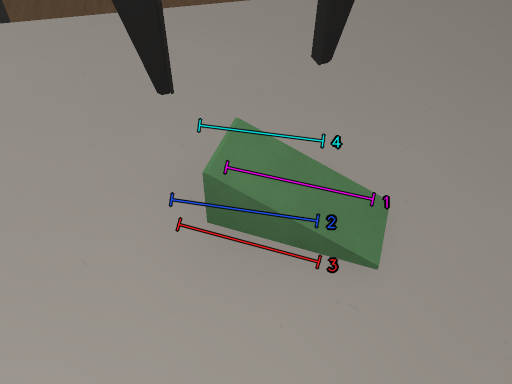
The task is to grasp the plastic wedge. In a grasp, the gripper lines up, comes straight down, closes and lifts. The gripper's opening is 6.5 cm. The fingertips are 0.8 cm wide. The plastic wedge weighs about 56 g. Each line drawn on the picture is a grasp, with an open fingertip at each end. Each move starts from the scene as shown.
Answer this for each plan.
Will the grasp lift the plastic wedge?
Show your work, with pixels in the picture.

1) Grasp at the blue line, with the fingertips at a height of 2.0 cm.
Open fingertips: (171, 199) and (317, 220)
Way in: clear.
The fingers overlap it by 1.0 cm from their tips.
They meet a corner or a slope.
That's too steep for friction to hold.
Answer: No.

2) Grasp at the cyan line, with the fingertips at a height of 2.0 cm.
Open fingertips: (199, 125) and (322, 141)
Way in: clear.
Between the pads: nothing. They close 0.4 cm to the side of it.
Answer: No.
